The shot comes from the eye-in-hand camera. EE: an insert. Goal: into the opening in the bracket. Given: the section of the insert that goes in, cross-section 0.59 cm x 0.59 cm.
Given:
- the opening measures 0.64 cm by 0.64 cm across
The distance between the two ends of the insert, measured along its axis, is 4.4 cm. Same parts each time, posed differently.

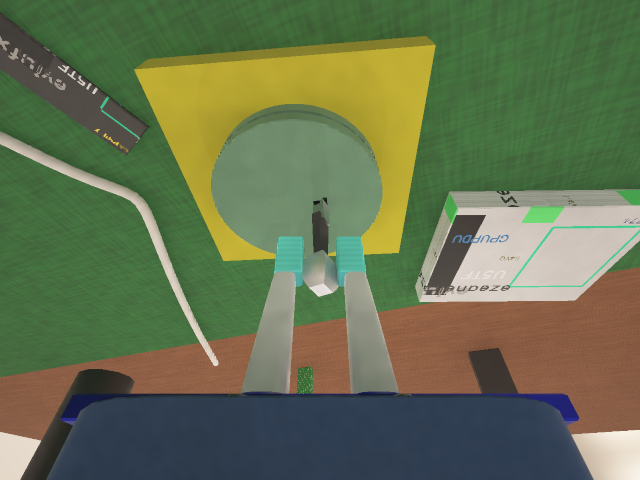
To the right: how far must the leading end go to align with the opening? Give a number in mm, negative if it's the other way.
0.0
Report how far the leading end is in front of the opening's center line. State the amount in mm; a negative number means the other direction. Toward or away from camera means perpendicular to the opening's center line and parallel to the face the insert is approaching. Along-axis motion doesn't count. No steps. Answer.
0.0
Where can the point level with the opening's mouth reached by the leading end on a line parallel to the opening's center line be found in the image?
[320, 203]

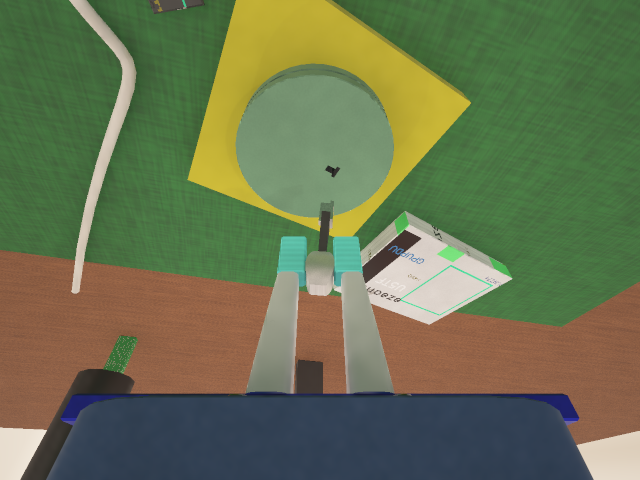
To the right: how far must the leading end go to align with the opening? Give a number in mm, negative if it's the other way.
2.7
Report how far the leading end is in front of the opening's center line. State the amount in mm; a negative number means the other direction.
-1.8
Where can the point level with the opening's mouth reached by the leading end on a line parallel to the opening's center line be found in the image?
[326, 173]
